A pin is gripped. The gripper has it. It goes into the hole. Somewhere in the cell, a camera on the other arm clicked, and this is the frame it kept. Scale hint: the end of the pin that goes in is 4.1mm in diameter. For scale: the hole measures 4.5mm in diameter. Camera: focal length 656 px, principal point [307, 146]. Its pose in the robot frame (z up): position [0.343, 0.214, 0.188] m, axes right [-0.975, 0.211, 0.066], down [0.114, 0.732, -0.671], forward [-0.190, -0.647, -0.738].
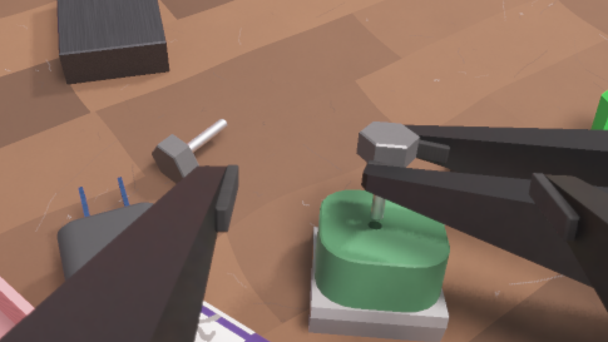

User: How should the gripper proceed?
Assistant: It's lined up and straight, so guide it straight in.
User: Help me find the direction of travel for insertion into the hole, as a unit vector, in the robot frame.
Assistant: [0.09, 0.32, -0.94]
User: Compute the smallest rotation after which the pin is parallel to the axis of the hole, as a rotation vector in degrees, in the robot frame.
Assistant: [0, 0, 0]
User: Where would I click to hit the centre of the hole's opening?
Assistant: [375, 225]
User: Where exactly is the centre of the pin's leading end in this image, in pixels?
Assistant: [376, 218]
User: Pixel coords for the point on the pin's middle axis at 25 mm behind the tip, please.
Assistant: [387, 146]
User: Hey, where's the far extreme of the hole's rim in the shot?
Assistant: [375, 221]
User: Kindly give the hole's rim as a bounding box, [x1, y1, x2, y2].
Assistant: [368, 221, 382, 229]
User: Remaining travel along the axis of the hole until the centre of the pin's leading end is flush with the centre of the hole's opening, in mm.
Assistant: 3 mm
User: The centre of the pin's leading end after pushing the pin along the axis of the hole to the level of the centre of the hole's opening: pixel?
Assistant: [375, 225]
